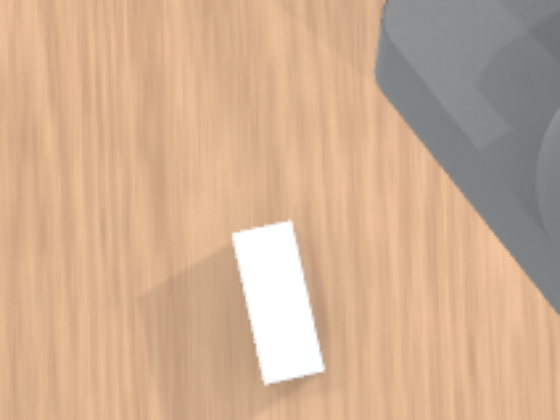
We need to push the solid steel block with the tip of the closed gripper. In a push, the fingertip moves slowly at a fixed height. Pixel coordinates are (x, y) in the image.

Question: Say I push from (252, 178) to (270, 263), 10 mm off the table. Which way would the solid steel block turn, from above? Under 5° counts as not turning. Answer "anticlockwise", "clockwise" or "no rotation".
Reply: no rotation
